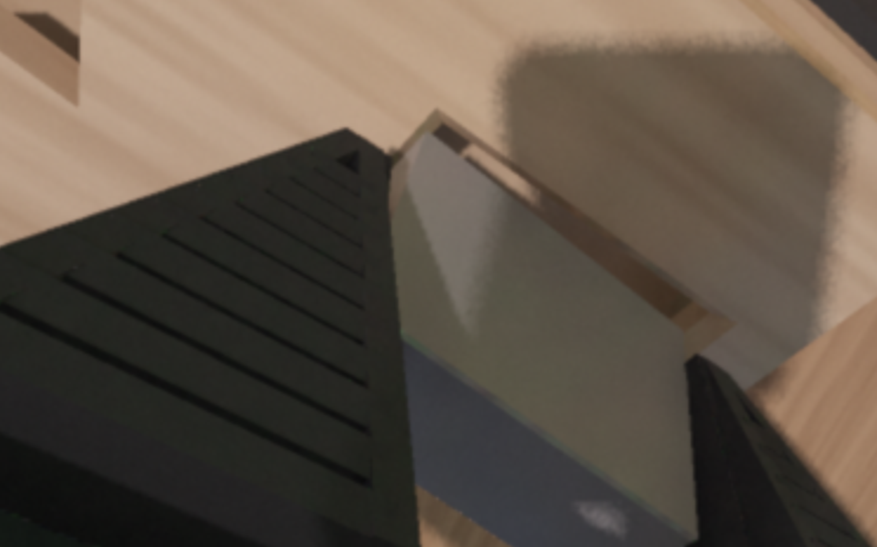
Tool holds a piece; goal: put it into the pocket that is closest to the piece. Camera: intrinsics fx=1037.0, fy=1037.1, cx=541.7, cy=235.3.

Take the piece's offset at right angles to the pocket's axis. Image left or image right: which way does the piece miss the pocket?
Image left
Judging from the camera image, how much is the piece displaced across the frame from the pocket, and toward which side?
1.5 mm toward the left
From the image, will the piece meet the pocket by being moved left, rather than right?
No
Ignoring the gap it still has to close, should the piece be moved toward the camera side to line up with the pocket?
No
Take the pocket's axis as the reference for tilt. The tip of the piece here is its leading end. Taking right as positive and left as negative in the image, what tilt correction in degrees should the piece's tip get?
-3°
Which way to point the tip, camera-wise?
Toward the camera.
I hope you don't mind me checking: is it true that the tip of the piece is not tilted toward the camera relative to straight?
Yes
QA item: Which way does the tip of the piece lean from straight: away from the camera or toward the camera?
The tip leans 6° away from the camera.
